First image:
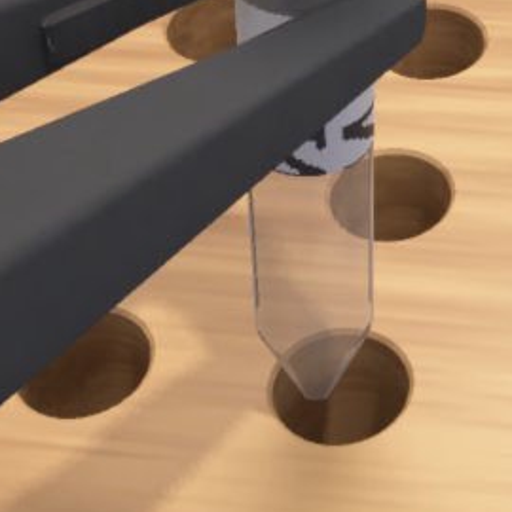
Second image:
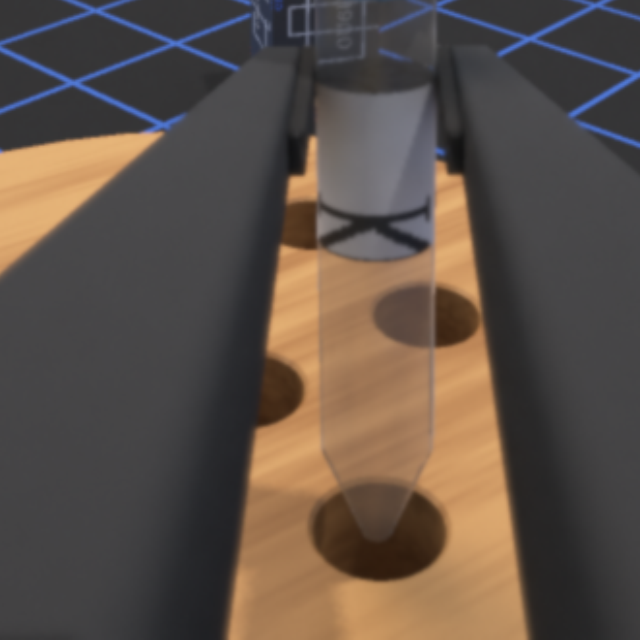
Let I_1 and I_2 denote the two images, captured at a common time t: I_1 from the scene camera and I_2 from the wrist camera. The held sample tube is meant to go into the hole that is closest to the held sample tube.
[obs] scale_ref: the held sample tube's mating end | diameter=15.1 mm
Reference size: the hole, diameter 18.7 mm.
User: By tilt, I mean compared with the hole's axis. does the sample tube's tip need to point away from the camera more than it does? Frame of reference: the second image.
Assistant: yes
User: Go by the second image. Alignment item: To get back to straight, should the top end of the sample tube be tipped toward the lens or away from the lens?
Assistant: The top end should be tipped 7° toward the lens.
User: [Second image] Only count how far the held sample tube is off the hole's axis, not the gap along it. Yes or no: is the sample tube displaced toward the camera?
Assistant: Yes
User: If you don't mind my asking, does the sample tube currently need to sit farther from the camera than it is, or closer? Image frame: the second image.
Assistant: farther
